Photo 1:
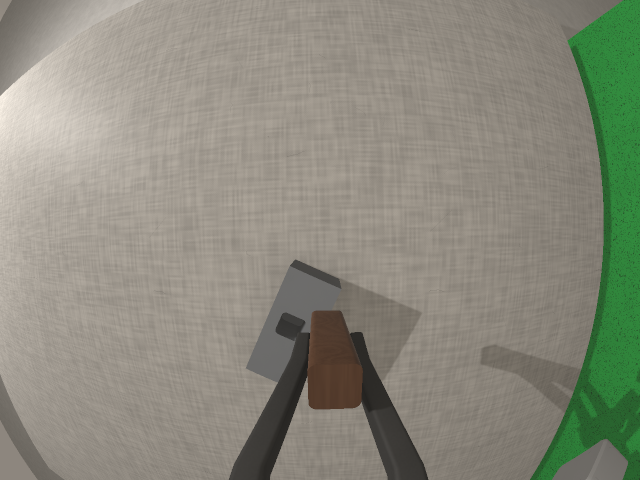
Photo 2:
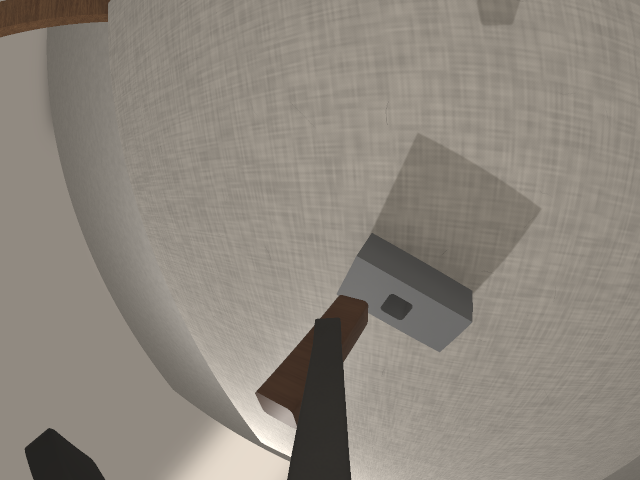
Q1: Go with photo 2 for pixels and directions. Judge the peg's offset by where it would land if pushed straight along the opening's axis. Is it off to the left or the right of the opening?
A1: left

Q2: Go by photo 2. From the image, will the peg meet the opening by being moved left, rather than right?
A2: No

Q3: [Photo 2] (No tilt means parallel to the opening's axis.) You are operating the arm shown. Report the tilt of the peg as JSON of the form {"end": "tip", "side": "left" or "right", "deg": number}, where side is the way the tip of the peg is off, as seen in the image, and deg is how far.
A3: {"end": "tip", "side": "right", "deg": 4}

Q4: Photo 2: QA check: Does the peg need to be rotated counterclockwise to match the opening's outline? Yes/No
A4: No

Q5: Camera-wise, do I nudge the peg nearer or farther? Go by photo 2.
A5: farther
